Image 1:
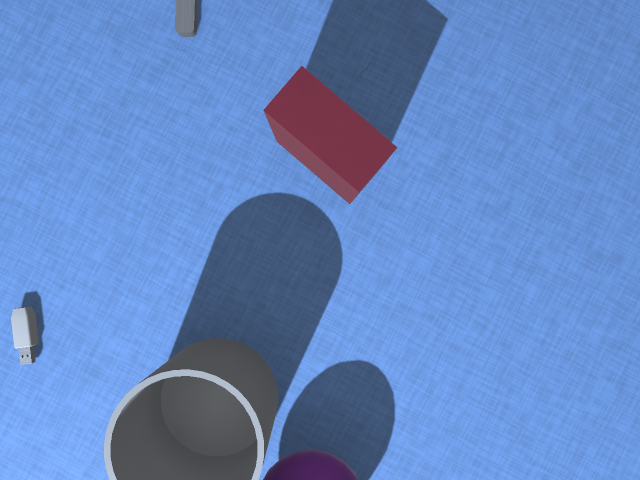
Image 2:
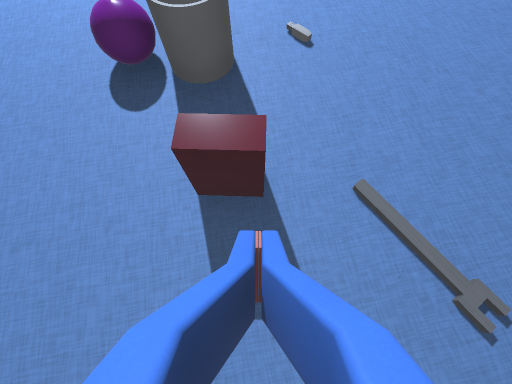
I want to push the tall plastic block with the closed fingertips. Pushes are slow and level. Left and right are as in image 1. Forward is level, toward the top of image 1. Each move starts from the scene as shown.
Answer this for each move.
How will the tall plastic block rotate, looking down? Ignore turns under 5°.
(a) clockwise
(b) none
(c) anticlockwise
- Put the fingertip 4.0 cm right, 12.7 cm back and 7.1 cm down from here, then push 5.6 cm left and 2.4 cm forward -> b
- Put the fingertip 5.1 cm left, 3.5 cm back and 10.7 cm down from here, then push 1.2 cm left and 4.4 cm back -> c
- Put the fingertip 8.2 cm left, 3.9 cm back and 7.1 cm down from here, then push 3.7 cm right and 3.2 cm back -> a
